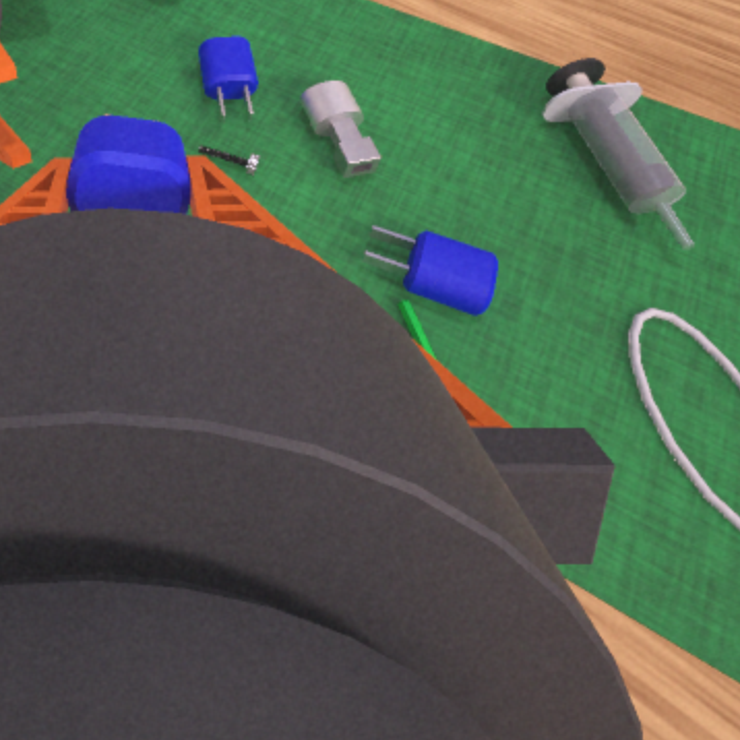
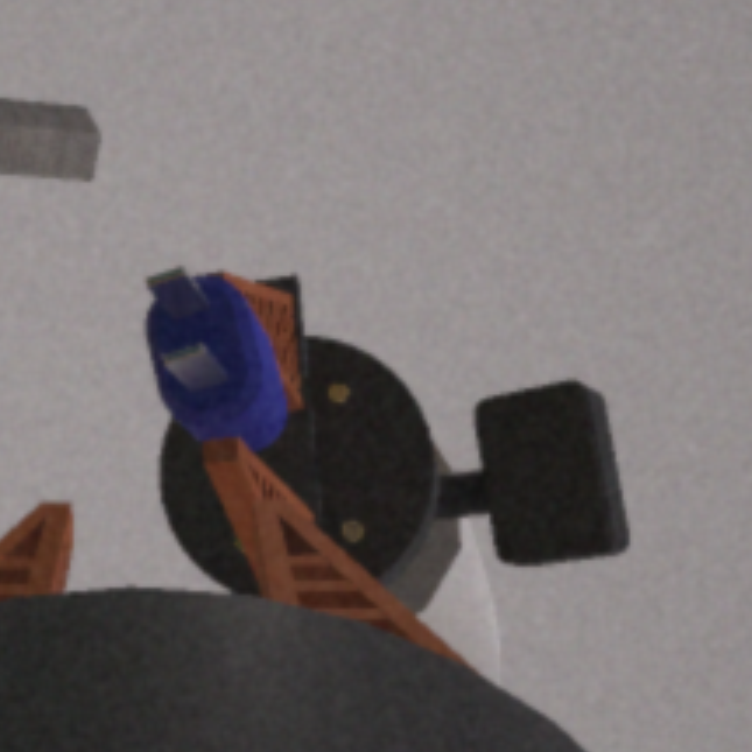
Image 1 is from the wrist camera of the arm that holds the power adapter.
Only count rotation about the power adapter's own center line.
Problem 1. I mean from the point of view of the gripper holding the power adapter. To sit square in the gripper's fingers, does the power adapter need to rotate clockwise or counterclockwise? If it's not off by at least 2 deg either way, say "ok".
counterclockwise
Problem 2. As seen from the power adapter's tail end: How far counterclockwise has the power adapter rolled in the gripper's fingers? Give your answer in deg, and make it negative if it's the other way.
-9
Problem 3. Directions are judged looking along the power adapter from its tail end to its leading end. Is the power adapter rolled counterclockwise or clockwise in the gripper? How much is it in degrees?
clockwise, 9 deg
